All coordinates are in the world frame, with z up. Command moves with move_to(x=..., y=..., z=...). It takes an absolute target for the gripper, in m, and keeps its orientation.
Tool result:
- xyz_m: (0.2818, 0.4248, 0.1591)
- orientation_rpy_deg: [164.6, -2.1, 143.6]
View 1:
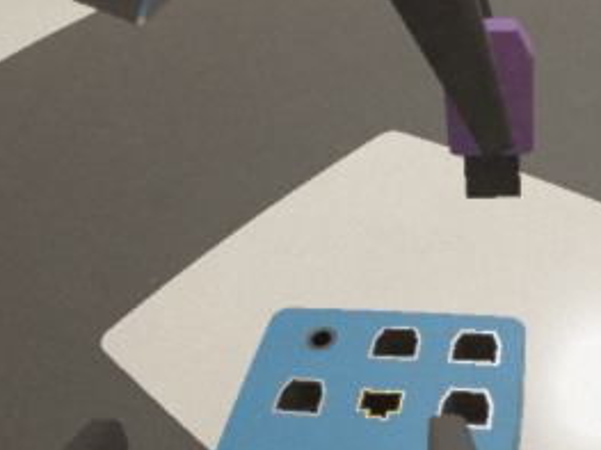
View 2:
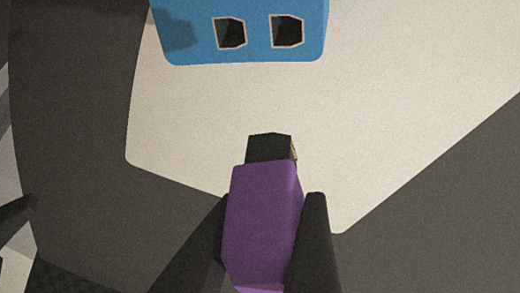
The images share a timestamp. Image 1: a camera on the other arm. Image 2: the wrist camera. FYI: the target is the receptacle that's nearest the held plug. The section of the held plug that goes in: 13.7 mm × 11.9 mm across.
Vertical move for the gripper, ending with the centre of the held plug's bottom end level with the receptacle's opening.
move_to(x=0.2818, y=0.4248, z=0.1014)
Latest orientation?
[164.6, -2.1, 143.6]
